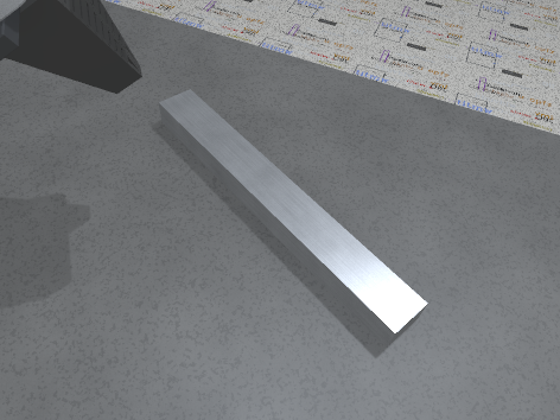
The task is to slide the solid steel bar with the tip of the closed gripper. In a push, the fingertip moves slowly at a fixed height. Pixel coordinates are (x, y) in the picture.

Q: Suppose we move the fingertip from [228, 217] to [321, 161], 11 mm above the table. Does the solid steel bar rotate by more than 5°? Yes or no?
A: Yes
